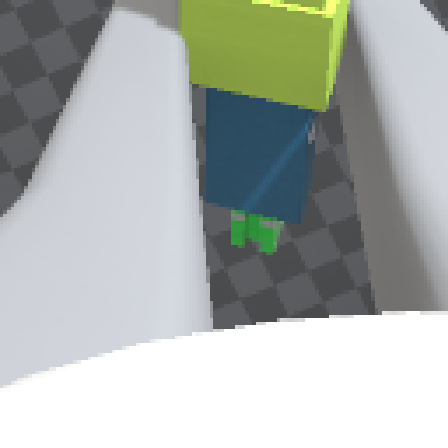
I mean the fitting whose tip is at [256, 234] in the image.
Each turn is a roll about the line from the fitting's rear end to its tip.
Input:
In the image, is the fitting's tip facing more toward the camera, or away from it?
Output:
Away
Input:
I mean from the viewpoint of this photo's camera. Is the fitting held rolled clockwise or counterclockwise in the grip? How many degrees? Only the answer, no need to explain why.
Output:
19.8° clockwise
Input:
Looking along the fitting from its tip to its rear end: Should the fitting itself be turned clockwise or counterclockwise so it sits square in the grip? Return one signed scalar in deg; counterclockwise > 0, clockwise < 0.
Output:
-19.8
